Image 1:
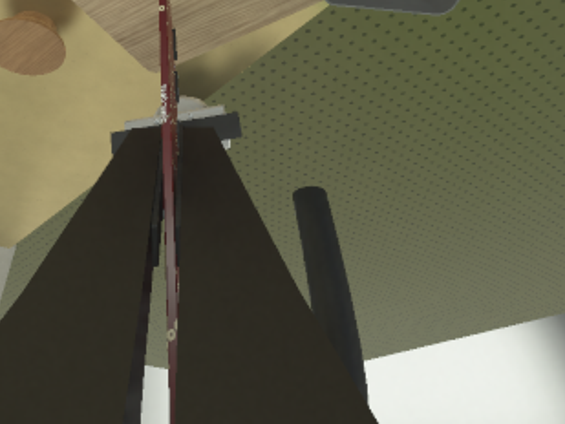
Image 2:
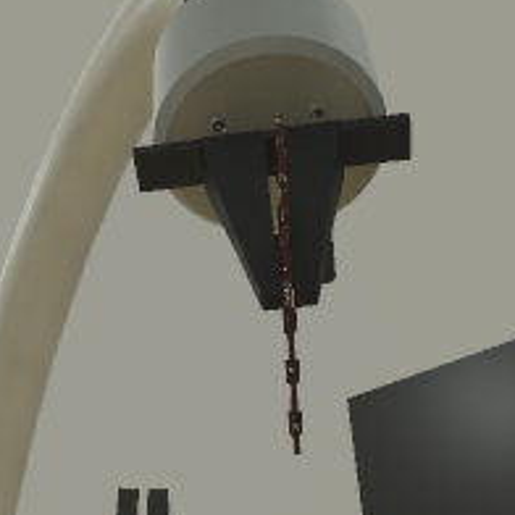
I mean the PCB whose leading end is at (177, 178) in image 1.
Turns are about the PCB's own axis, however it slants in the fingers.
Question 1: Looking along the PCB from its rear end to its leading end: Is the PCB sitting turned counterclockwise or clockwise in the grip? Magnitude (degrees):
3° counterclockwise
